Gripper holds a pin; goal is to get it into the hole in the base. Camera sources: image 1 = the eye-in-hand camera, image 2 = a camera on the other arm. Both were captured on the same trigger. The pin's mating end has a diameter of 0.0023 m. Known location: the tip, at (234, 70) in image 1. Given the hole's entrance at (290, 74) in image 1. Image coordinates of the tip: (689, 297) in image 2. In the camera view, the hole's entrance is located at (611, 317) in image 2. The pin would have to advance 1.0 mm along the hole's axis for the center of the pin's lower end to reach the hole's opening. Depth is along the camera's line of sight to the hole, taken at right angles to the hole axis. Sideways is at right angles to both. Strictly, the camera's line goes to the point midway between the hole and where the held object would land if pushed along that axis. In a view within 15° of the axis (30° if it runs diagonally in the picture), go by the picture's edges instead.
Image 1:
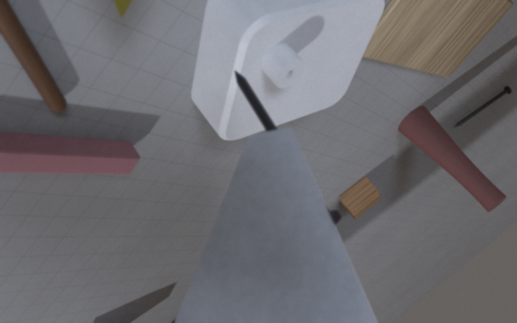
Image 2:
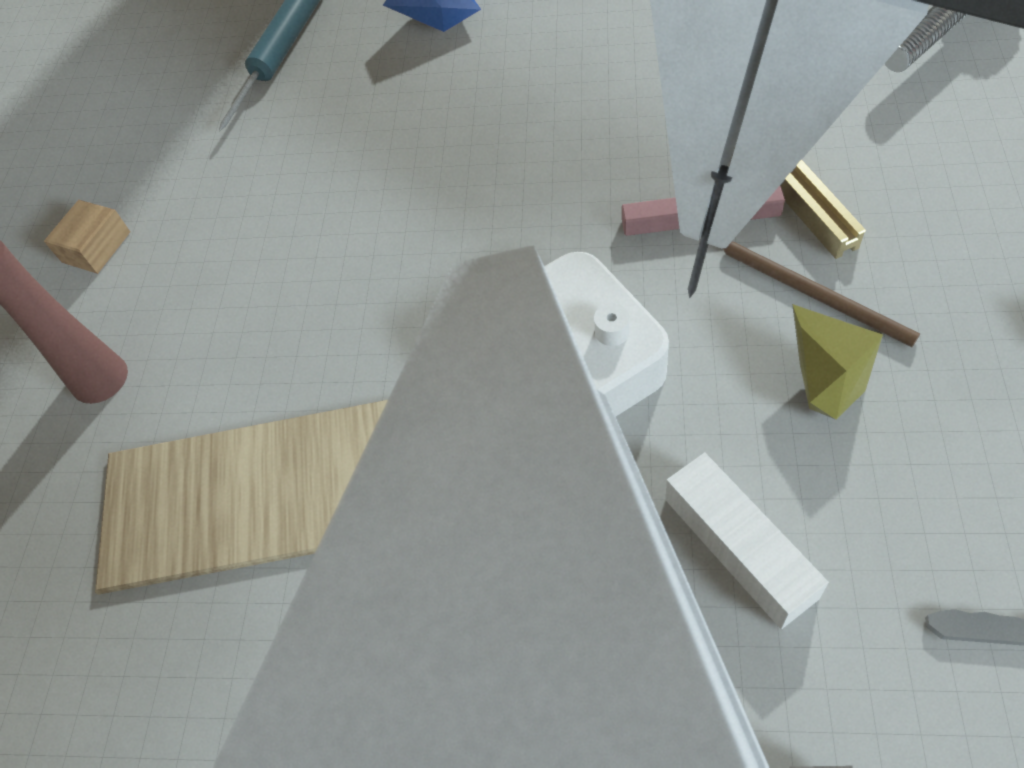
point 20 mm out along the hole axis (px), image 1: (339, 127)
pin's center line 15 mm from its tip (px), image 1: (264, 117)
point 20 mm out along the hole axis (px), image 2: (610, 270)
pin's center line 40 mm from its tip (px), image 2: (720, 181)
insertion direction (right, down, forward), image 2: [0.11, 0.52, 0.85]
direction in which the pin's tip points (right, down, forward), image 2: [-0.02, 0.58, 0.81]
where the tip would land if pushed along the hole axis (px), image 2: (689, 300)
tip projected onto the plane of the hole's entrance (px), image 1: (232, 67)

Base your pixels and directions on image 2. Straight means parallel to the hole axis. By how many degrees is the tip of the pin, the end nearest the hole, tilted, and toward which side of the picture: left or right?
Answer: 7° to the left

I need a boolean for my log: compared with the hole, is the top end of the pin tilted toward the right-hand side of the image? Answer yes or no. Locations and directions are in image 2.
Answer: yes

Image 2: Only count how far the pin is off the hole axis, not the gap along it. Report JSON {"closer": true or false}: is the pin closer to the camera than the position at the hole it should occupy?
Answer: {"closer": false}

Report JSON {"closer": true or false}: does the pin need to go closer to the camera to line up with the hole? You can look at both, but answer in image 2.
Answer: {"closer": true}

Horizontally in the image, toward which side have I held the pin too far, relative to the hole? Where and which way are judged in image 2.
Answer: The right.

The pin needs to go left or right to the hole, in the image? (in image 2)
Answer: Left

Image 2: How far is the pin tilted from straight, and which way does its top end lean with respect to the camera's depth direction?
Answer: 5 degrees, top end away from the camera

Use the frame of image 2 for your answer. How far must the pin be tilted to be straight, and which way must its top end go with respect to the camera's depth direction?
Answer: 5 degrees, top end toward the camera

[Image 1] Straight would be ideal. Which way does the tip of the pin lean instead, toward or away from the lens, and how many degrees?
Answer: Away from the lens, 6°

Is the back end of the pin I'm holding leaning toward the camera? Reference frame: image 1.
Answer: Yes.
